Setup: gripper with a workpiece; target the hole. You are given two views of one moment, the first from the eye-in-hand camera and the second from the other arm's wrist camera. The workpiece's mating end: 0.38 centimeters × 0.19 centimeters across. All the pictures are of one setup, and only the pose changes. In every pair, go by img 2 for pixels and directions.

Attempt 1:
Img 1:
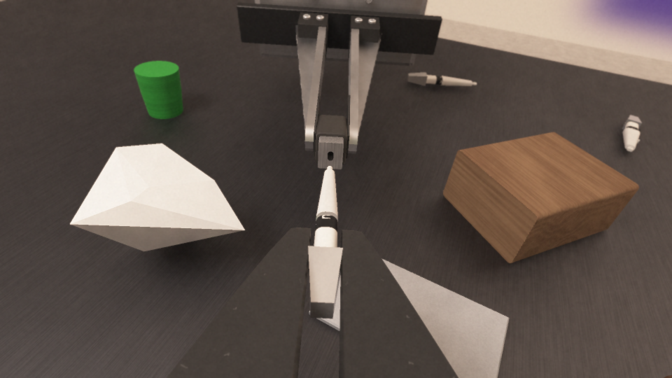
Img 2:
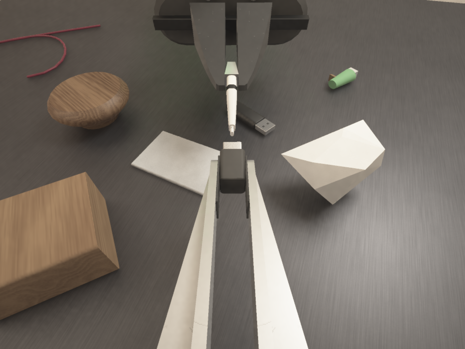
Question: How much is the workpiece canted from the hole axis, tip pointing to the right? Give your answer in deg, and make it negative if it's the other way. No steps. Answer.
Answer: 0

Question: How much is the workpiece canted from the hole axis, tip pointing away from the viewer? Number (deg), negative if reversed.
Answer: 0

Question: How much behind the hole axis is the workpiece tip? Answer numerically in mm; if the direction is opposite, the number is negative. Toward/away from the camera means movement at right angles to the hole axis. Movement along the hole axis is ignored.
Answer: 0.0

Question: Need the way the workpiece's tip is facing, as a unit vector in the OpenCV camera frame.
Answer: [0.01, 0.83, -0.55]

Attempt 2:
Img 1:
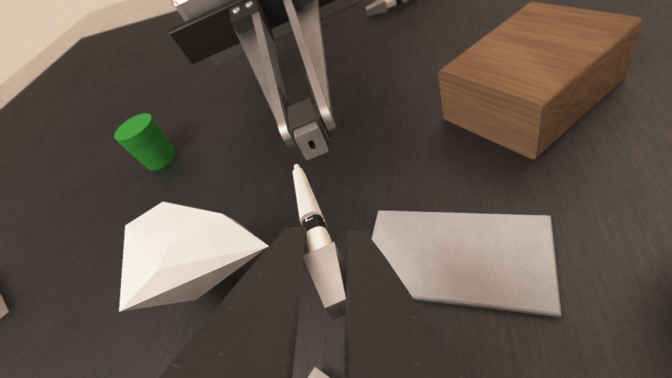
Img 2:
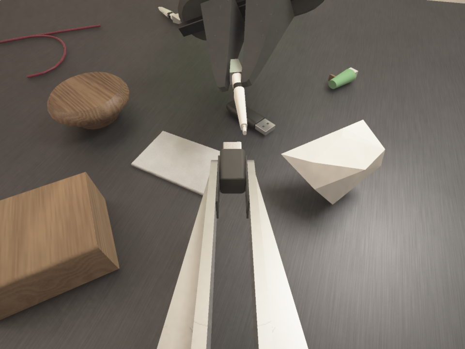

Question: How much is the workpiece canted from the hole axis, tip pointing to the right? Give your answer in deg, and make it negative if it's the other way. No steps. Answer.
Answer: 5

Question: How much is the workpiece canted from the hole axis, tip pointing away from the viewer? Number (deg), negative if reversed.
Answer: 2

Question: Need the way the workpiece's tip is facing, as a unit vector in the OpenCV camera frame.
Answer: [0.09, 0.84, -0.53]

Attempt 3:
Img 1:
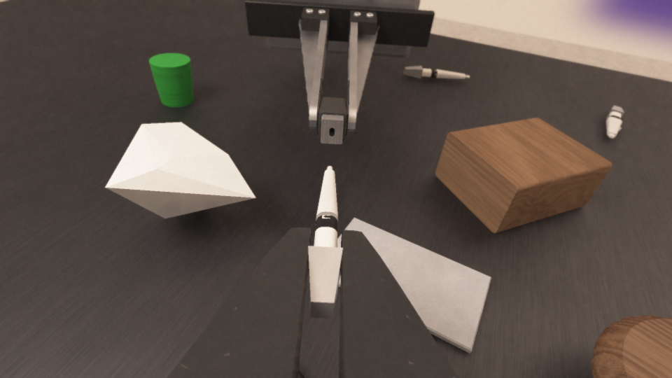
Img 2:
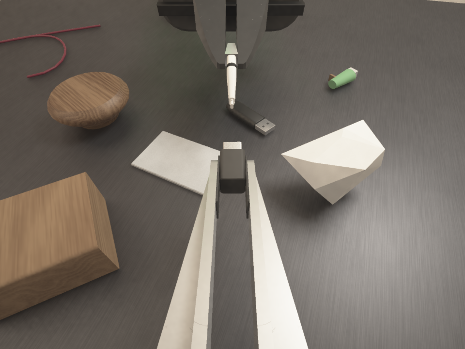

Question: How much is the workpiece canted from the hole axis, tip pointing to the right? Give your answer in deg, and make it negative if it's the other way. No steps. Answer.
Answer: 0

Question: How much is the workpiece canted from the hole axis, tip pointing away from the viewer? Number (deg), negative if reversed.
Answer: 0

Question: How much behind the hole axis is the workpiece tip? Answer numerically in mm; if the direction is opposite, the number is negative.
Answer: 0.0

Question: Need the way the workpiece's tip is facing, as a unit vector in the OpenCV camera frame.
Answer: [0.01, 0.83, -0.55]

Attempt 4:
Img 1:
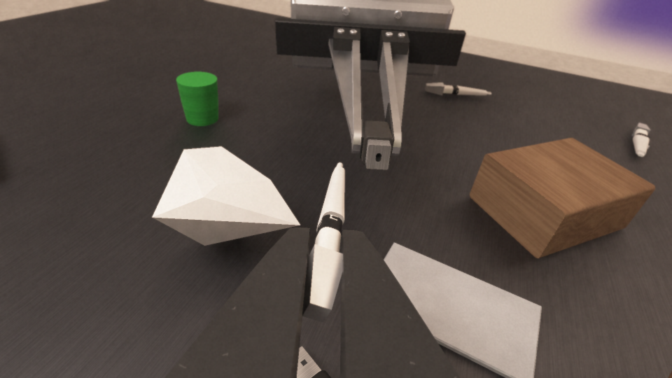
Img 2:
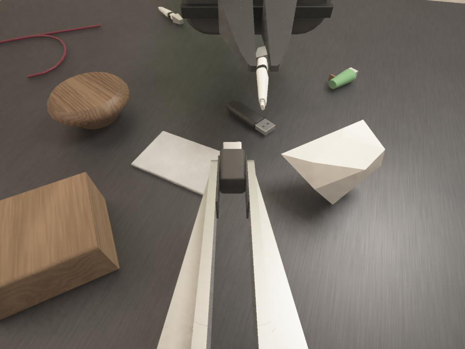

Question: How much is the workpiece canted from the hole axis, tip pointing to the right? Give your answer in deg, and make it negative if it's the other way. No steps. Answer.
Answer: -4

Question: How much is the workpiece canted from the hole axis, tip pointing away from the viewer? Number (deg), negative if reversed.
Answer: -5

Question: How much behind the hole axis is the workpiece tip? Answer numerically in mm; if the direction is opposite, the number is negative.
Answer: -6.1

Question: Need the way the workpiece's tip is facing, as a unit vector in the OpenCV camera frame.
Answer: [-0.06, 0.79, -0.61]
